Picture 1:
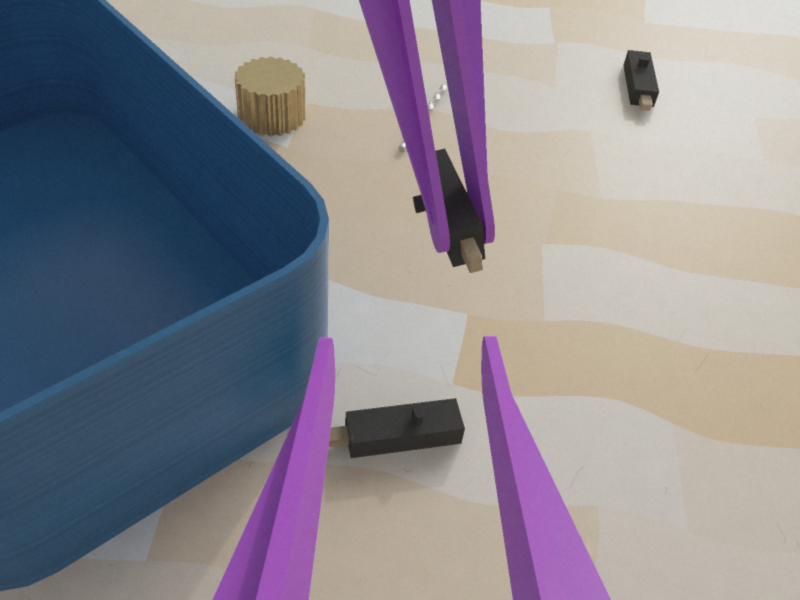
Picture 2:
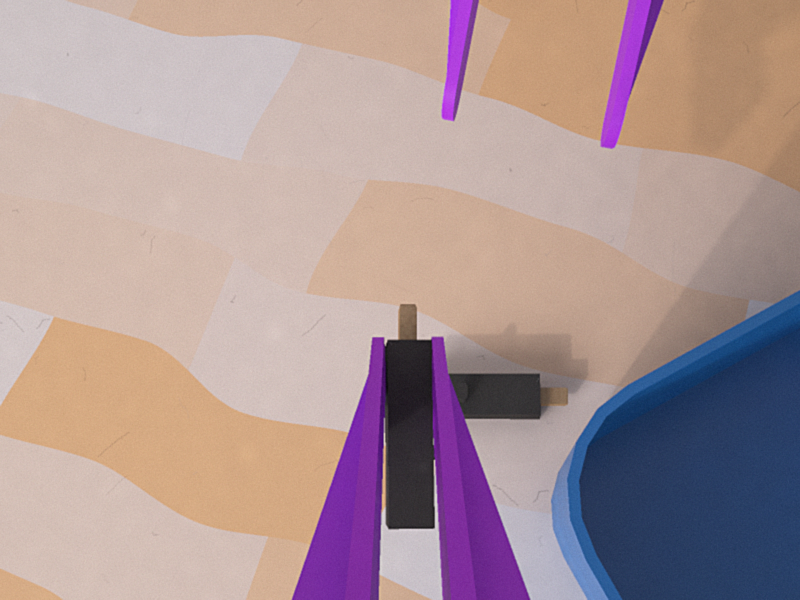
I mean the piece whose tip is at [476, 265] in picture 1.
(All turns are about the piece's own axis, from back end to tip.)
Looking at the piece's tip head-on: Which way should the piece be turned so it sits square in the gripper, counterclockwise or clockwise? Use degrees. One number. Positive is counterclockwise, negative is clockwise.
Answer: -4
